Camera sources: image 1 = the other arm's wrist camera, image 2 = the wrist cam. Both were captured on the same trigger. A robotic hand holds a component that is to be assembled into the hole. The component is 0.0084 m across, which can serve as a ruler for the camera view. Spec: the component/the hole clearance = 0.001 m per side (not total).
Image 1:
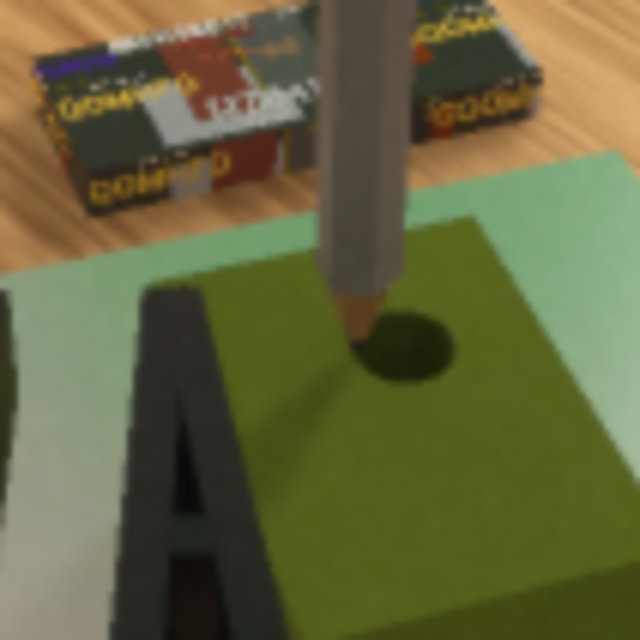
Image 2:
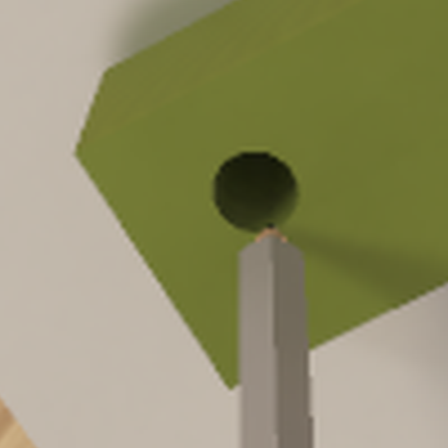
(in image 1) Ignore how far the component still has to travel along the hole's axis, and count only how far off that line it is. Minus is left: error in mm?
-4.6 mm
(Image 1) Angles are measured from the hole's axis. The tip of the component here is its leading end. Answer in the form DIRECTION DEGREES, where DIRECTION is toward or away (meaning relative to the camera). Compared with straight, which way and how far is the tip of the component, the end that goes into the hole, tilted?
away 3
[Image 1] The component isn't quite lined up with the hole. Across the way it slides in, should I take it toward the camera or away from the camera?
away
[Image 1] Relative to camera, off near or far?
Near
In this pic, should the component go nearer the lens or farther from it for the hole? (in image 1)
Farther
